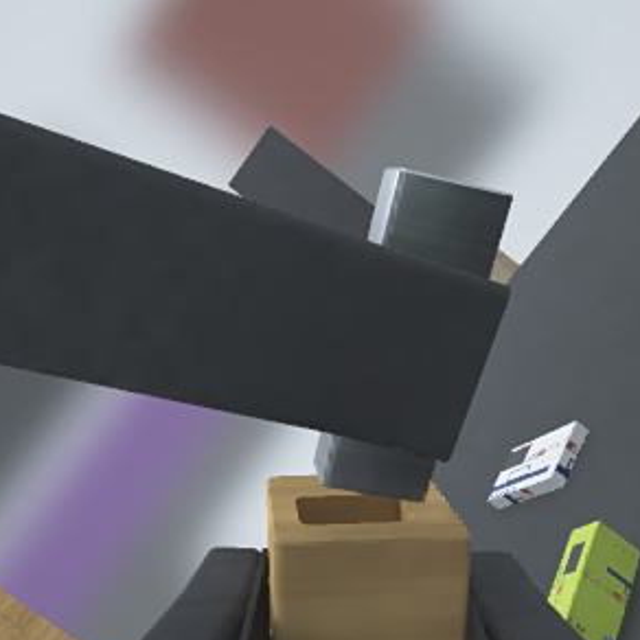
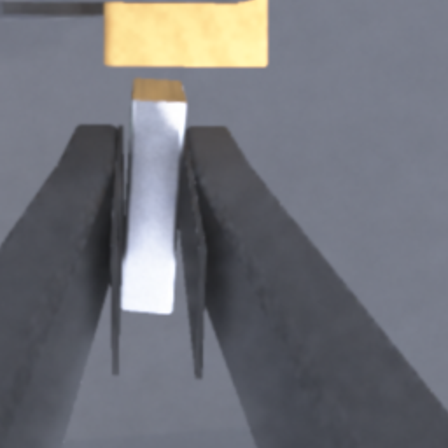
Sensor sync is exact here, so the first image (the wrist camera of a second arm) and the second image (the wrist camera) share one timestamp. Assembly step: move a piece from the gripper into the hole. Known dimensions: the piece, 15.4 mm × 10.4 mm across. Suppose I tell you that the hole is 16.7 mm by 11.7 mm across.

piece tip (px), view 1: (367, 482)
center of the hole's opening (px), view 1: (352, 508)
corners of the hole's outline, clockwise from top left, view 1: (294, 496), (400, 493), (416, 521), (300, 525)
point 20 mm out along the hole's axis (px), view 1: (353, 377)
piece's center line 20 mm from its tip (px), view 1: (402, 351)
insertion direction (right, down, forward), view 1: [0.02, 0.97, 0.24]
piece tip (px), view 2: (158, 89)
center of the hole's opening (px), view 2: (167, 65)
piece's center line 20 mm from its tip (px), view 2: (152, 184)
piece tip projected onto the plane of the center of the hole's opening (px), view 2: (158, 65)
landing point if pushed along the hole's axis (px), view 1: (366, 512)
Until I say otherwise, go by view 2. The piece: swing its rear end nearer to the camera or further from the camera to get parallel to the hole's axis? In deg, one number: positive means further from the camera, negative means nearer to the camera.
-13
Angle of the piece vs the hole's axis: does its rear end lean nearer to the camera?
no
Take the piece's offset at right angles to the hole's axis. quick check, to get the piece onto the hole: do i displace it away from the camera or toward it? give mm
toward the camera, 1.7 mm
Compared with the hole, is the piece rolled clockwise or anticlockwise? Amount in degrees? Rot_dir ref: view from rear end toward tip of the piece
2° anticlockwise
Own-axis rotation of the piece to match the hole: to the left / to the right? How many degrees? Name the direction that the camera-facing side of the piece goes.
2° right
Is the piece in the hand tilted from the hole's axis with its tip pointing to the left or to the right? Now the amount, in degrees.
4° right
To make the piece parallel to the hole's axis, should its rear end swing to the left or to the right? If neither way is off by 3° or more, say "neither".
right
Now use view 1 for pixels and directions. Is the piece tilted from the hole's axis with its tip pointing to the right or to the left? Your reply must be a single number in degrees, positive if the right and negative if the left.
-14
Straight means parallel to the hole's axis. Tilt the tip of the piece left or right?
Right
